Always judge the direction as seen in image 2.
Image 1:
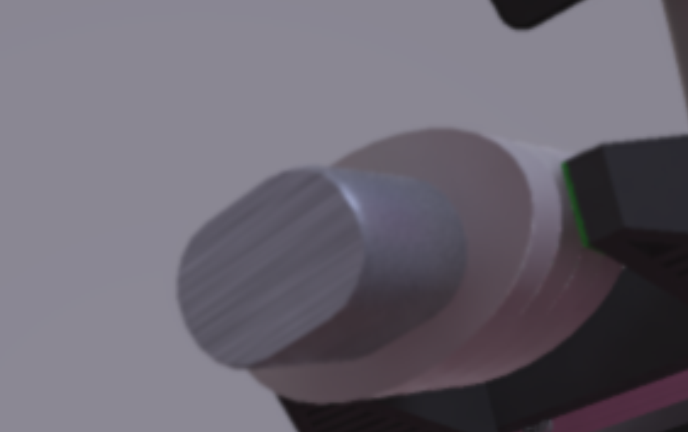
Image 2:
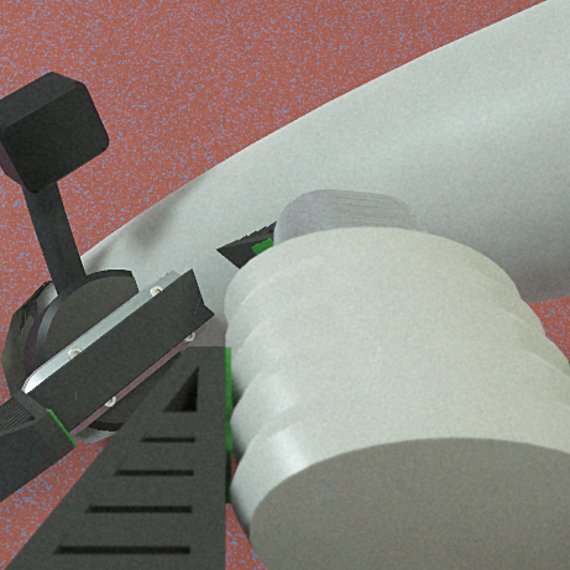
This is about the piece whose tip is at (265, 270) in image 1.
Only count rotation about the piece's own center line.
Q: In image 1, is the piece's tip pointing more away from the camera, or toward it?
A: Toward

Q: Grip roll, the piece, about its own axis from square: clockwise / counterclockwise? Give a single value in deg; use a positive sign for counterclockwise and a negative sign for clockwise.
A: -6.8
